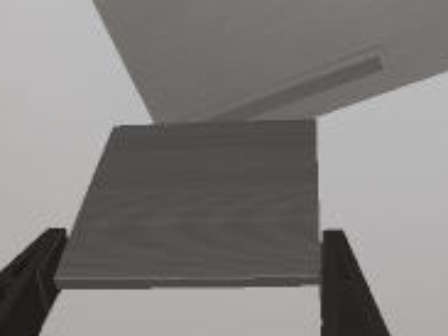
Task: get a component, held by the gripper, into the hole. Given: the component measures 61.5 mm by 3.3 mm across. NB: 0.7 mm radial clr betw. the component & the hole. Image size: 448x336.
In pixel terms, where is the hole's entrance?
x=281, y=98
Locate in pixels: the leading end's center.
x=213, y=126
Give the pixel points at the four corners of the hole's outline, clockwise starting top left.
x=184, y=127, x=378, y=55, x=383, y=69, x=191, y=140
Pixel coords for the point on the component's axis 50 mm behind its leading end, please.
x=193, y=232
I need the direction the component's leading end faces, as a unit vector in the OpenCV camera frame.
[-0.05, -0.59, 0.80]
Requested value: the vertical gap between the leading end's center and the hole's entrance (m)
0.0039 m
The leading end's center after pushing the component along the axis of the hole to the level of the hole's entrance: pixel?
x=215, y=121
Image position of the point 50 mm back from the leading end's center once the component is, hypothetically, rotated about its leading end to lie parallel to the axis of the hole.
x=180, y=211
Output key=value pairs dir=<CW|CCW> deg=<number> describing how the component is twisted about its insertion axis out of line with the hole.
dir=CW deg=21
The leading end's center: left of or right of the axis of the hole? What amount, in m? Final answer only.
left, 0.0169 m
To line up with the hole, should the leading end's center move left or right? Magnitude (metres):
right, 0.0169 m
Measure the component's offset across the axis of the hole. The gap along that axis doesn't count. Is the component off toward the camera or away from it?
away
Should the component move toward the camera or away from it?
toward
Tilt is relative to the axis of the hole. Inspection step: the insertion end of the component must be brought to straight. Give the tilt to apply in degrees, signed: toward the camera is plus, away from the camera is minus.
-6°
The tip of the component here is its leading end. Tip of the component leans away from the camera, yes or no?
No
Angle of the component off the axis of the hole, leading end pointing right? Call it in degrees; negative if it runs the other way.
-5
